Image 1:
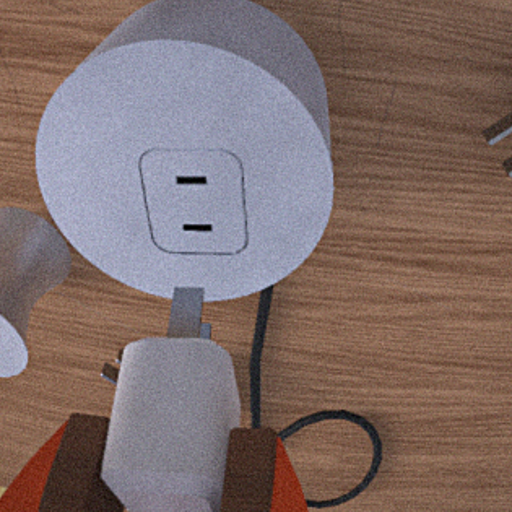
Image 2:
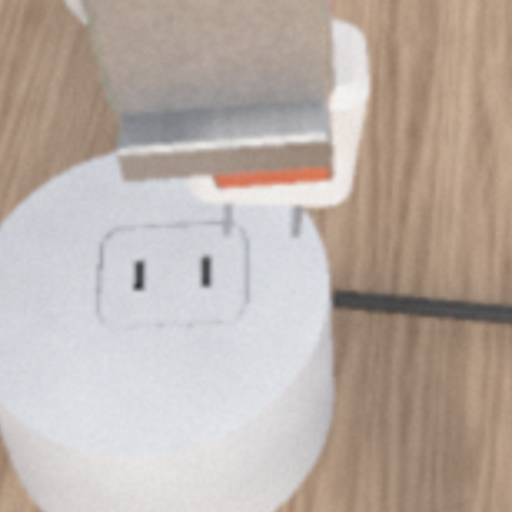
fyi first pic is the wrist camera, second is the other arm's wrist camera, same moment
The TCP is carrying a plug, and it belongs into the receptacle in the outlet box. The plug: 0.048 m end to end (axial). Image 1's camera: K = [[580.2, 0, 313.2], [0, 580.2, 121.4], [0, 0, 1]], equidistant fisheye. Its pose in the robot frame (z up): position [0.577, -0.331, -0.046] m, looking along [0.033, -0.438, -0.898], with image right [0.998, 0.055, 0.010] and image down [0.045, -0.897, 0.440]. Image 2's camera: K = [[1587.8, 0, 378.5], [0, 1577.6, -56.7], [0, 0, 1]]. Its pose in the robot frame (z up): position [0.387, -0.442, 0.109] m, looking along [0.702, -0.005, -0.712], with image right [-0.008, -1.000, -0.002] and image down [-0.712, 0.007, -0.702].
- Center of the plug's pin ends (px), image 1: (193, 306)
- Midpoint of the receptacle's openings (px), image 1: (194, 204)
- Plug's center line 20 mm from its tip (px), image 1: (184, 384)
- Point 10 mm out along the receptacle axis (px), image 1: (186, 231)
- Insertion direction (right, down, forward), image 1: [-0.01, -0.44, 0.90]
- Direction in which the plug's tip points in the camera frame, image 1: [-0.04, -0.55, 0.83]
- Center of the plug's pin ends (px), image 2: (260, 225)
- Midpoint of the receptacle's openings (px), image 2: (172, 273)
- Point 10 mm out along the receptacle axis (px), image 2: (167, 243)
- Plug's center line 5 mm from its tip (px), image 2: (262, 208)
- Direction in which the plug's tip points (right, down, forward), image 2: [-0.13, 0.73, 0.68]
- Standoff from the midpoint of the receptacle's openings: 14.4 mm
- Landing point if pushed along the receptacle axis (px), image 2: (264, 267)
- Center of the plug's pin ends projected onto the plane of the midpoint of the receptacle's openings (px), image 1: (203, 265)
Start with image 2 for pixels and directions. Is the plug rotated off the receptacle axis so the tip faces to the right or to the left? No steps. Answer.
Left
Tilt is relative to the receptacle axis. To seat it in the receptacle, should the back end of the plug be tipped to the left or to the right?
left
